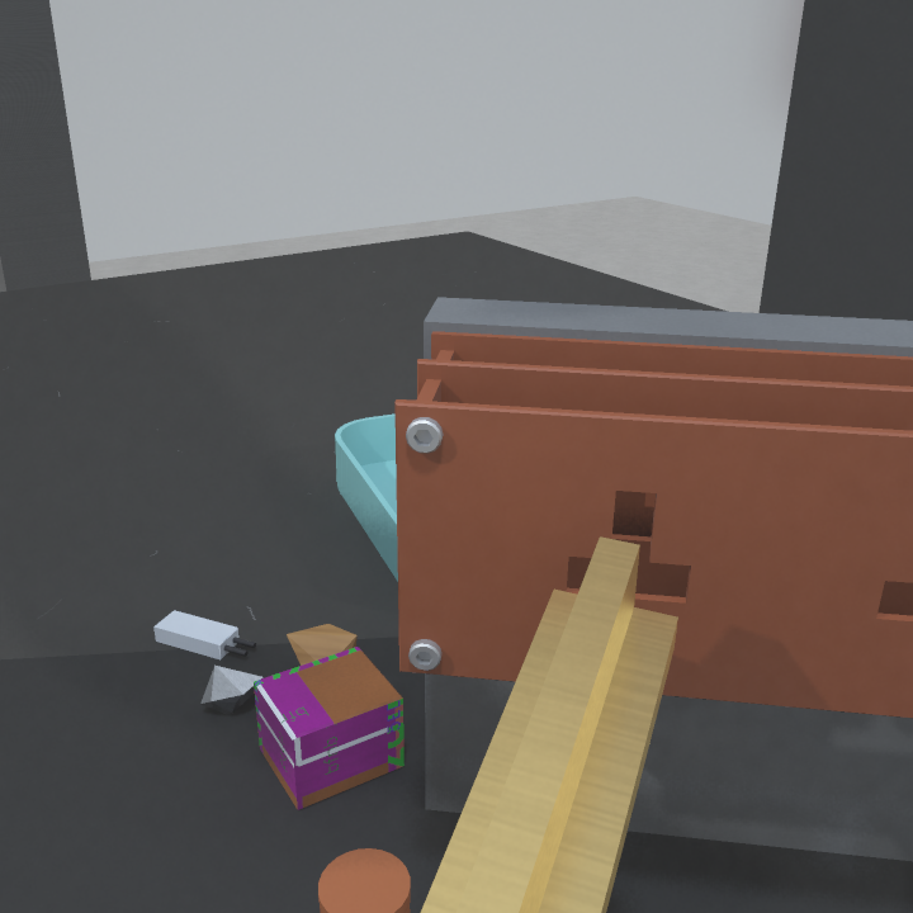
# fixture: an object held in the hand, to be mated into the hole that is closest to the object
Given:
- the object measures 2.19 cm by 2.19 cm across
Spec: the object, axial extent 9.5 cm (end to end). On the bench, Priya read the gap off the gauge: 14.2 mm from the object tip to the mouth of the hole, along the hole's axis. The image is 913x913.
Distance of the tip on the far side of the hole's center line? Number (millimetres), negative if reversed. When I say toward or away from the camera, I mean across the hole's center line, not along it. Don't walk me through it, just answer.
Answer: +0.1

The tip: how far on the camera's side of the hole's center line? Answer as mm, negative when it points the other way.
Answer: -0.1

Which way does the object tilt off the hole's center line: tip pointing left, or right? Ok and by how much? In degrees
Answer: 14 deg right

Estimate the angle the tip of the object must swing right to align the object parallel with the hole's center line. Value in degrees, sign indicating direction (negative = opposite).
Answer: -14

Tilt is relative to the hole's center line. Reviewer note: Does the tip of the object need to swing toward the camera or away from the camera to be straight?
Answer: The tip needs to swing 11° away from the camera.

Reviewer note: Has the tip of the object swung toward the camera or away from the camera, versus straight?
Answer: The tip has swung 11° toward the camera.

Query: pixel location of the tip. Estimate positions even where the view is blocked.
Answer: (616, 588)

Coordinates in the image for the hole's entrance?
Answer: (631, 546)

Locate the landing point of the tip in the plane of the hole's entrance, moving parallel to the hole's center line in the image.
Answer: (615, 547)

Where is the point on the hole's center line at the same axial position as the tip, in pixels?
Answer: (633, 587)

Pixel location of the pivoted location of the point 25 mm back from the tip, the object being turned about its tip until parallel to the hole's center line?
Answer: (618, 679)
